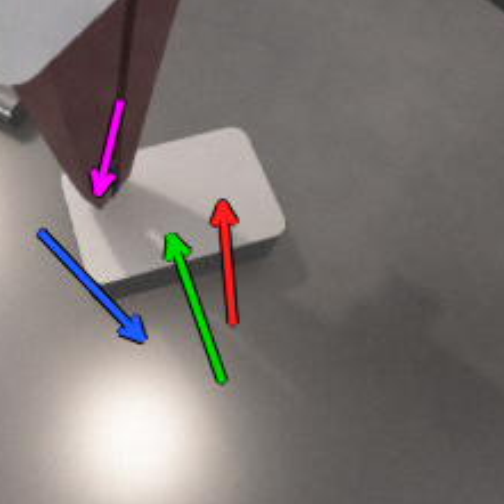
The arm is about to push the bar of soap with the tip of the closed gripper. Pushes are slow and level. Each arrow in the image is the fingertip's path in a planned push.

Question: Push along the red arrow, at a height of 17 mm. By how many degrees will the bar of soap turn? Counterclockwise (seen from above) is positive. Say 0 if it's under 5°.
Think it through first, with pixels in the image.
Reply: The push goes from [232, 322] to [222, 204].
In the image, it goes mostly up.
The center of mass is at [169, 212]. Projected to the push's height, it's at [170, 206].
The push's line passes right of the center of mass.
Pushing up, right of the center of mass, turns it counterclockwise.
Answer: 31
